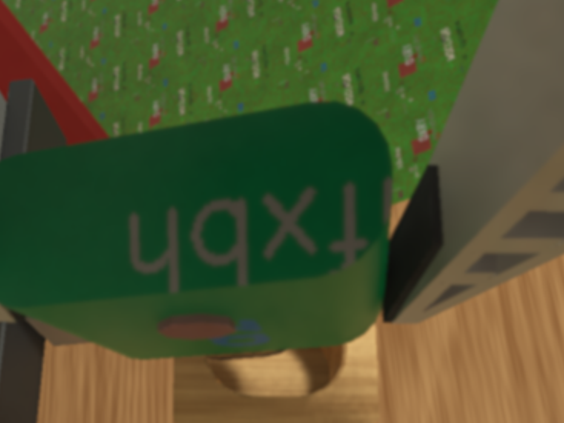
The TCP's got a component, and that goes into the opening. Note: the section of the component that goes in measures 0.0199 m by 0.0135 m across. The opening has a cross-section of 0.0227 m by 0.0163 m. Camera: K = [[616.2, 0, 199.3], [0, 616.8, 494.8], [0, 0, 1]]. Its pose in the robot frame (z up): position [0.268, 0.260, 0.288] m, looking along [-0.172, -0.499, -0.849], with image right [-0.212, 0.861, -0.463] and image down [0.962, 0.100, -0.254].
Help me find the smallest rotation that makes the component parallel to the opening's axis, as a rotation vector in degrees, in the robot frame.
[-12, -14, 8]
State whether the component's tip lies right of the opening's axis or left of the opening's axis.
Left
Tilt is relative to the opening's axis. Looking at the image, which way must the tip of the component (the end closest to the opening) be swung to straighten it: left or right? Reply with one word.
left
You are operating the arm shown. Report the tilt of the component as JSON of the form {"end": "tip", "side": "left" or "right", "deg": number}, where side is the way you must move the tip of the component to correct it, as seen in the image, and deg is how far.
{"end": "tip", "side": "left", "deg": 12}
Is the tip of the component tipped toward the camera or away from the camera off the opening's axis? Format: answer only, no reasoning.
Away
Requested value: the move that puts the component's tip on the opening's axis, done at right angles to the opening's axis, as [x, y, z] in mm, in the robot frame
[1.5, 4.3, -2.3]
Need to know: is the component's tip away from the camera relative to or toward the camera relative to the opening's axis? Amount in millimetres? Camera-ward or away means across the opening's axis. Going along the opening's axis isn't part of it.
Away, 1.4 mm
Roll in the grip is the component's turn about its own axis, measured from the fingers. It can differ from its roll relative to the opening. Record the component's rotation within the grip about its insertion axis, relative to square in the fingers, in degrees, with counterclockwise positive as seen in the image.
+2°
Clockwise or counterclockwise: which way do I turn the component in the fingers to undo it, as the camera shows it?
clockwise
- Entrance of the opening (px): [274, 347]
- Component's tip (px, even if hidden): [249, 319]
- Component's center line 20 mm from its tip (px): [220, 284]
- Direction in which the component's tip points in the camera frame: [0.27, -0.06, 0.96]
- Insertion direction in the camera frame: [0.00, 0.18, 0.98]
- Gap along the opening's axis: 5.1 mm
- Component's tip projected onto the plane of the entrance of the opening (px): [247, 333]
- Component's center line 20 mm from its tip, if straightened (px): [262, 245]
